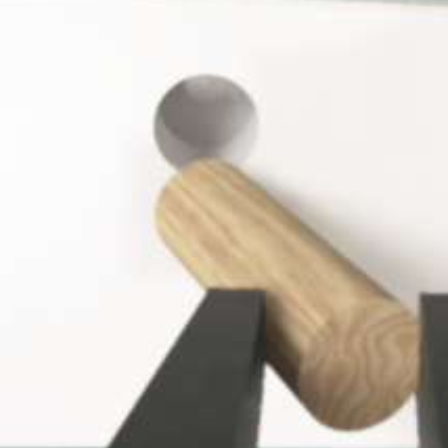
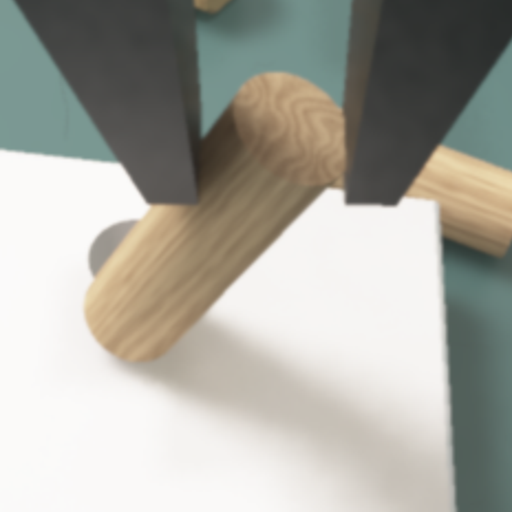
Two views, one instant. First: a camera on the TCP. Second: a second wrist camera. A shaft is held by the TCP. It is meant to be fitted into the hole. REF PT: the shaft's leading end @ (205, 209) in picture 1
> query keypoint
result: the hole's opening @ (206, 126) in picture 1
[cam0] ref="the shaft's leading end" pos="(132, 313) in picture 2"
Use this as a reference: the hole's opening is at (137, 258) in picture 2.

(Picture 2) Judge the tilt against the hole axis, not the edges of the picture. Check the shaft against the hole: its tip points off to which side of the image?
Left

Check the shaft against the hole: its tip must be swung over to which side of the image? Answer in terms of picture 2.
Right

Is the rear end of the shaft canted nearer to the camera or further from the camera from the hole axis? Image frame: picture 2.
Nearer

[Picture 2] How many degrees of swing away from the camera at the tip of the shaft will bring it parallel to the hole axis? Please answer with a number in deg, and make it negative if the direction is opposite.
-5

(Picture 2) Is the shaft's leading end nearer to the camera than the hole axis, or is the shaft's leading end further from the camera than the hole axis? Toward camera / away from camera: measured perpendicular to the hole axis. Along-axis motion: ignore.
Nearer

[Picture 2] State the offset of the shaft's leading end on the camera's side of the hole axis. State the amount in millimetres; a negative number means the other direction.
14
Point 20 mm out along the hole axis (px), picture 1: (206, 150)
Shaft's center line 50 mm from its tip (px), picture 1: (329, 331)
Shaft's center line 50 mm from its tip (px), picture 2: (260, 166)
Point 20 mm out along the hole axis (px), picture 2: (143, 190)
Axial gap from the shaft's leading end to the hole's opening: 3 mm
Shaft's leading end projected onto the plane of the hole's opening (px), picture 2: (131, 323)
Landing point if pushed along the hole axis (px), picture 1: (205, 205)

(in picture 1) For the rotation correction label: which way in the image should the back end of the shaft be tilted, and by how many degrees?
Left, 19°

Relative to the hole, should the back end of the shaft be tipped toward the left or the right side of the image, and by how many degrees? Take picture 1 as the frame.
Toward the left side, 19 degrees

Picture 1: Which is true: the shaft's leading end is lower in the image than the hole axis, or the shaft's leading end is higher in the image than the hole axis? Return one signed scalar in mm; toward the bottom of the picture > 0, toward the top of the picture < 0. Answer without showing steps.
14

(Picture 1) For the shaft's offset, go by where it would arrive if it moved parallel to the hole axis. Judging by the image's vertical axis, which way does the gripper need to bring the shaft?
Up
